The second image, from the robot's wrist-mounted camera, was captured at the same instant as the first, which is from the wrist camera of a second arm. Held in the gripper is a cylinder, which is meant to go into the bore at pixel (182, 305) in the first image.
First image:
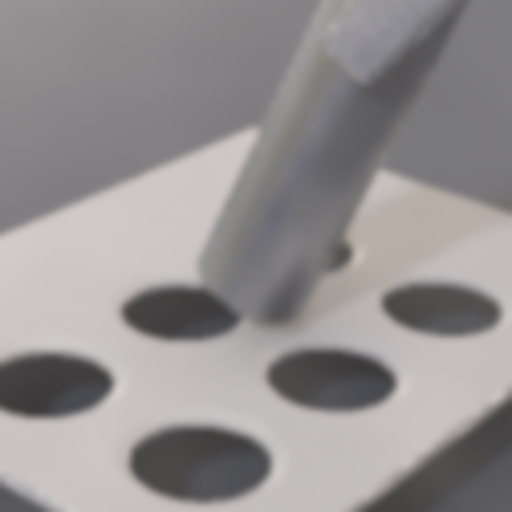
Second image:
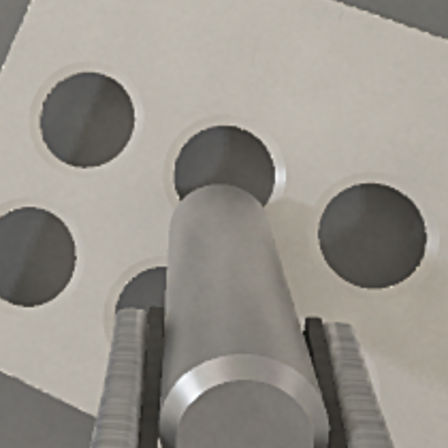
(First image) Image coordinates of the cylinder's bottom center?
(245, 295)
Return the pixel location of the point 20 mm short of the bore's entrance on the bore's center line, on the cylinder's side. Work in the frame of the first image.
(184, 195)
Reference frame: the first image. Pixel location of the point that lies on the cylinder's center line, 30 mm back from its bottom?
(324, 139)
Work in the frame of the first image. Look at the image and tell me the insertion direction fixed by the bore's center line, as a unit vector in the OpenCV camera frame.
[-0.03, 0.89, 0.45]
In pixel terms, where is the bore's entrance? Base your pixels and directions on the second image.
(223, 174)
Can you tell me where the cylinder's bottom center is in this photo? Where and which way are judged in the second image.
(219, 229)
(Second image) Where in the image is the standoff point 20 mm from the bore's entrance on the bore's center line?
(217, 163)
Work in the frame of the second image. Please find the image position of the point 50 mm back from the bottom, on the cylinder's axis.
(233, 350)
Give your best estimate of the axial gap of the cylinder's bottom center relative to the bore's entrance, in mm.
4.4 mm
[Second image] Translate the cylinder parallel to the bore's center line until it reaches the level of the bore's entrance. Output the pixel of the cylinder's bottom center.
(220, 229)
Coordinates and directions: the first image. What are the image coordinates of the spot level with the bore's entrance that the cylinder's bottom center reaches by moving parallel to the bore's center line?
(244, 318)
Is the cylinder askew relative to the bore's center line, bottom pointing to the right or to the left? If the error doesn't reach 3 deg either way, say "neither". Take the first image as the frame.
Left
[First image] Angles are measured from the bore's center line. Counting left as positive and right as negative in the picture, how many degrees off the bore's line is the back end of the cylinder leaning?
-22°
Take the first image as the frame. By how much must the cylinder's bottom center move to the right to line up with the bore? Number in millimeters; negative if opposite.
-10.3
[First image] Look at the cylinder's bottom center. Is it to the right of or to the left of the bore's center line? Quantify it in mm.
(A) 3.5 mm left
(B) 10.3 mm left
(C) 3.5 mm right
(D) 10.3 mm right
D
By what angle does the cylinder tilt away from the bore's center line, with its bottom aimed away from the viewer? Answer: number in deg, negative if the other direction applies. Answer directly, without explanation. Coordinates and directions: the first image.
1
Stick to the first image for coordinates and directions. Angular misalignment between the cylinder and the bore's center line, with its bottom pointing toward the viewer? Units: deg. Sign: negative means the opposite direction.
-1
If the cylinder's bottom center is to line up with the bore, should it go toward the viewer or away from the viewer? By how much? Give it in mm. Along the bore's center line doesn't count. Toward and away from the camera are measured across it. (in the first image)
Away, 3.9 mm
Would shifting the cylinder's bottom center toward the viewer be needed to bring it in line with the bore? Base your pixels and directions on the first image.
No
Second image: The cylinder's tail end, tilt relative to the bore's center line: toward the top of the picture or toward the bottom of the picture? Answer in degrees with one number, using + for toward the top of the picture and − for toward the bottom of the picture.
-21
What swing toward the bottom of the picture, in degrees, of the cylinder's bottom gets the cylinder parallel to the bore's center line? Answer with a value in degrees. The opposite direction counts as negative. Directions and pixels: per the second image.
21
